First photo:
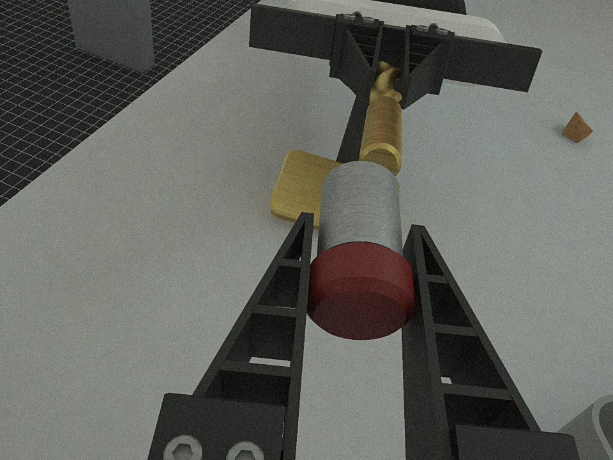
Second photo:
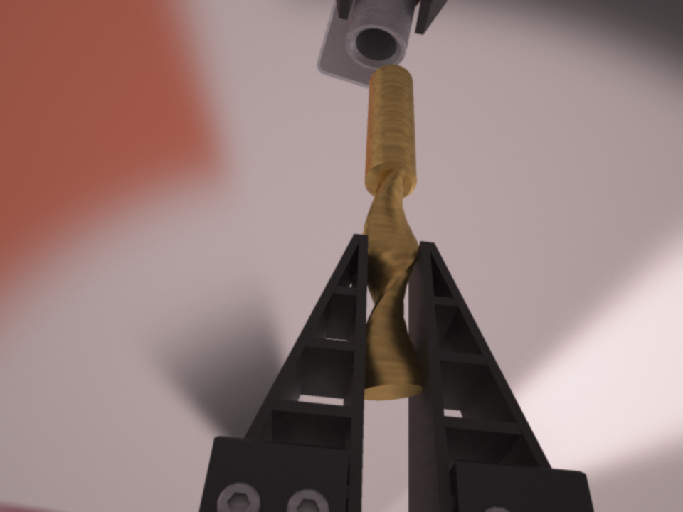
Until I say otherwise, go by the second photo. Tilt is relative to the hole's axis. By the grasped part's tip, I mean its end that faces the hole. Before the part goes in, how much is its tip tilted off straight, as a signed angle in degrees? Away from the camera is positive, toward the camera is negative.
+16°
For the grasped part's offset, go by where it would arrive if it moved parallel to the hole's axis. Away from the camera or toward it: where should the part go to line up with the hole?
Away from it
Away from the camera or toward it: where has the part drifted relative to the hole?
Toward it
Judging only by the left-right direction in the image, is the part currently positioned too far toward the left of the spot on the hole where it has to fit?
No
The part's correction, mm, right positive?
-6 mm
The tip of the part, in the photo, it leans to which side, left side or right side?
left
